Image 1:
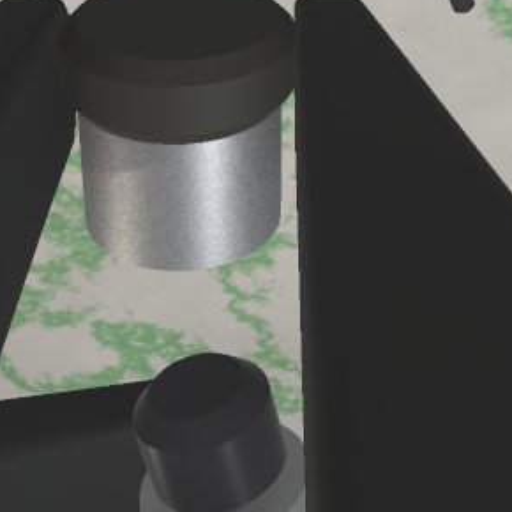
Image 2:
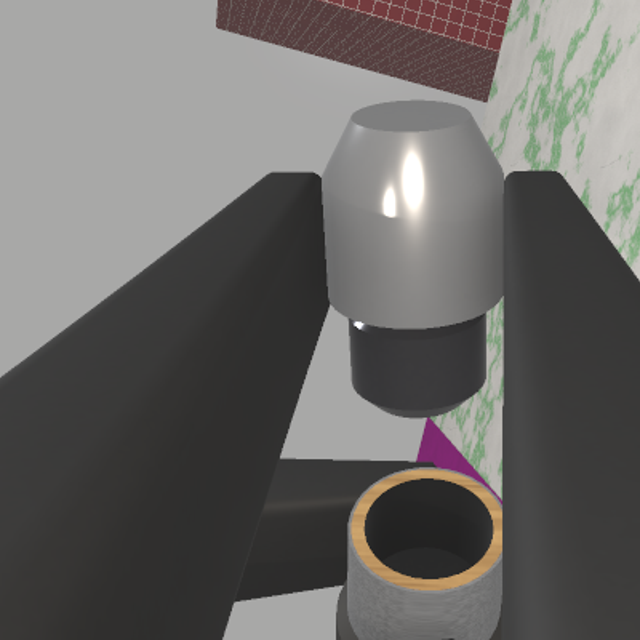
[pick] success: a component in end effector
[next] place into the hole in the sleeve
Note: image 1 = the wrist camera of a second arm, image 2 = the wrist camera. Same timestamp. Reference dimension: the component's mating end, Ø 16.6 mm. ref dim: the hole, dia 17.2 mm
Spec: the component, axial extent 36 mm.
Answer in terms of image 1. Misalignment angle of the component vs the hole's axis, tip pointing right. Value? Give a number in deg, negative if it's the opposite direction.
-13
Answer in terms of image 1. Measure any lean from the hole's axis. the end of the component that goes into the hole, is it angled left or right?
left
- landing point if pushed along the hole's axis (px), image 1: (190, 222)
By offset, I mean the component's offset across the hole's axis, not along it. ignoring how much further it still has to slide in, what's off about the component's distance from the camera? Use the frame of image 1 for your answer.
it's too close
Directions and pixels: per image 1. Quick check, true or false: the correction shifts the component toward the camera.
False
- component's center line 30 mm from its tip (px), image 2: (412, 162)
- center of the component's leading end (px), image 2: (419, 394)
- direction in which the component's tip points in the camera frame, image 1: [-0.23, -0.91, -0.35]
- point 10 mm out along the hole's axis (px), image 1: (185, 285)
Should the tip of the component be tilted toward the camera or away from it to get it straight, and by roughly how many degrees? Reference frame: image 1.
Toward the camera, 4°
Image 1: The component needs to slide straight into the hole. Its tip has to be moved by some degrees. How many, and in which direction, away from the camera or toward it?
4 degrees, toward the camera.
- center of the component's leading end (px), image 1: (195, 385)
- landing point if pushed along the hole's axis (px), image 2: (413, 521)
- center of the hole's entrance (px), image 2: (429, 526)
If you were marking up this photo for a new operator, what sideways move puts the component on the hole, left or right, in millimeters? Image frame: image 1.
Left, 0.8 mm
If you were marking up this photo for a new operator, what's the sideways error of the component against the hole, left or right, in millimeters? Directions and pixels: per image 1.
Right, 0.8 mm
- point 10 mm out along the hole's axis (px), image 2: (432, 472)
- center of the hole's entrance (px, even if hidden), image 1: (183, 211)
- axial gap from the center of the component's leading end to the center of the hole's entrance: 22.6 mm
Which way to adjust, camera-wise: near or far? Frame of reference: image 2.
Near.
